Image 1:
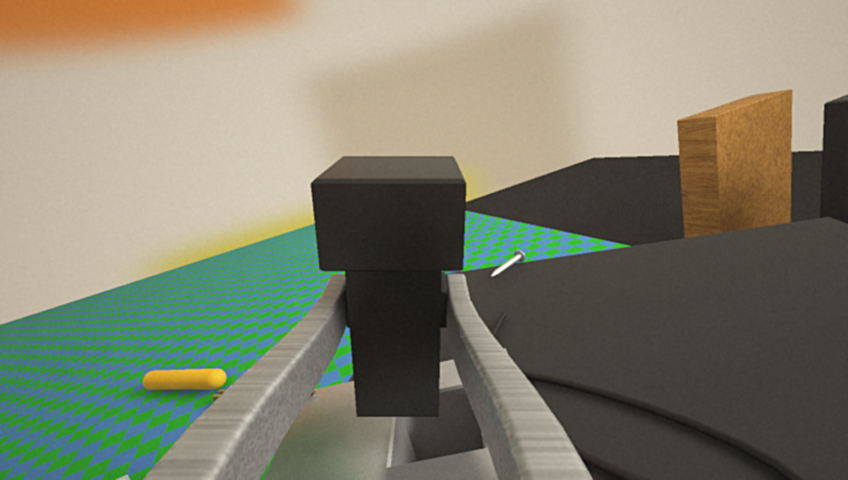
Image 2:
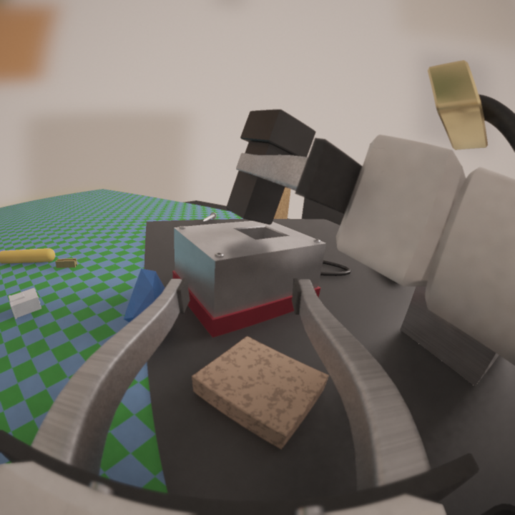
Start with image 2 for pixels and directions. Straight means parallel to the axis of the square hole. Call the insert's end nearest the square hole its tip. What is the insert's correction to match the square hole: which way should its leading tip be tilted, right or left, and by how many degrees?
Right, 14 degrees

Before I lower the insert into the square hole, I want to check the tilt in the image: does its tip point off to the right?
No

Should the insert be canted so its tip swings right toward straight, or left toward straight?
Right

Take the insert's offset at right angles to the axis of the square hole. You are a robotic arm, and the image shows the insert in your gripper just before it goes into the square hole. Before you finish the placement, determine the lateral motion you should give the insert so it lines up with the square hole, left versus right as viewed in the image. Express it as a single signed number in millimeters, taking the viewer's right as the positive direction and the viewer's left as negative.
+12 mm

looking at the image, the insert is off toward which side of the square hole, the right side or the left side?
the left side

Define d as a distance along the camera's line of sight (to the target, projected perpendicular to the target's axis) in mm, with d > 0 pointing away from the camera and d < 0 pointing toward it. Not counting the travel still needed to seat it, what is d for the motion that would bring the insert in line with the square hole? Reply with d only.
2

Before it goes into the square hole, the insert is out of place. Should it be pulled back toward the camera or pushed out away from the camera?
Pushed out

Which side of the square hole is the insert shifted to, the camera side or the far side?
The camera side, 2 mm.

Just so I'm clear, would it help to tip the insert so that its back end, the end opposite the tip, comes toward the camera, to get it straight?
Yes
